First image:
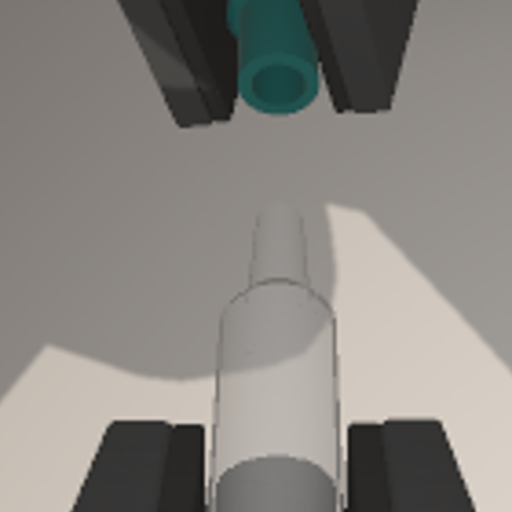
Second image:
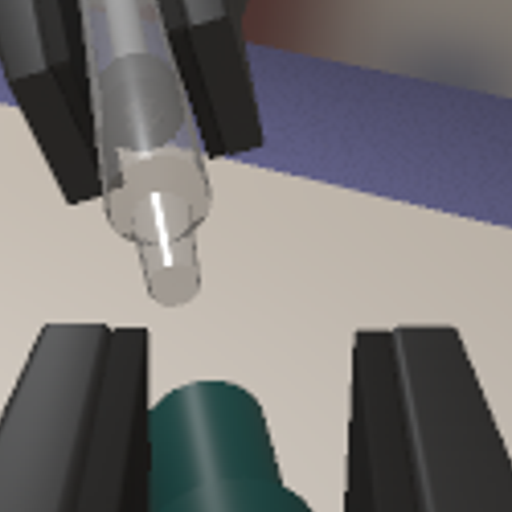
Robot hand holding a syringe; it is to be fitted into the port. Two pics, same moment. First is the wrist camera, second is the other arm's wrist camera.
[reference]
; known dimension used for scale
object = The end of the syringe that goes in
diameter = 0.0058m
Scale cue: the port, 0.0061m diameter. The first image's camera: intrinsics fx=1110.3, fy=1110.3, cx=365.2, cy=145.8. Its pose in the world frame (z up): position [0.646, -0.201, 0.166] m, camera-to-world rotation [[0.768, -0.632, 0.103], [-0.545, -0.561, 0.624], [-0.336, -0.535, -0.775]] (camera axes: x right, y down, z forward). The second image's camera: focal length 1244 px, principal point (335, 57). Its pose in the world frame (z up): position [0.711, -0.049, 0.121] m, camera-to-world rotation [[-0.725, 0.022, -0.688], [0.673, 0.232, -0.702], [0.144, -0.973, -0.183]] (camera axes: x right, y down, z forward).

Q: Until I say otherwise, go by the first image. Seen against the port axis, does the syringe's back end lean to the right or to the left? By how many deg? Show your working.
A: Tip at (279, 220)
20 mm back along its center line: (277, 379)
If it were straight, that would be at (281, 391)
The difference has a component of 3.8 px to the left
At about 11.55 px/mm, that's 3.8 / 11.55 = 0.3 mm
Its back end leans asin(0.3 / 20) = 1° that way, so its tip points to the right
So: Left, 1°
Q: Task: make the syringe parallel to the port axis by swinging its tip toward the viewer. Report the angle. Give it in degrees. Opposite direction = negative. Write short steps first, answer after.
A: If it were straight, the syringe would be seen about 48° from end-on
It's seen about 43° from end-on
Its back end leans 48 - 43 = 5° toward the viewer, so its tip points away from the viewer
So: 5
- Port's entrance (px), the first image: (278, 85)
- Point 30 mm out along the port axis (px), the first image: (280, 295)
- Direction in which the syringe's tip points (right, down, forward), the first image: [-0.05, -0.63, 0.77]
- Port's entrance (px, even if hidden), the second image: (203, 433)
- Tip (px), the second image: (174, 285)
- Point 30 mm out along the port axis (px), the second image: (163, 233)
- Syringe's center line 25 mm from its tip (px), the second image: (147, 142)
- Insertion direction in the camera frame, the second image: [0.22, 0.36, -0.90]
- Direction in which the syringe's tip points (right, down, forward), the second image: [0.23, 0.45, -0.86]
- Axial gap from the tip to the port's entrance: 20.6 mm
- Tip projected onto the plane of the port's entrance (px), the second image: (203, 432)
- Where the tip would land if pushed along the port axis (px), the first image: (278, 85)
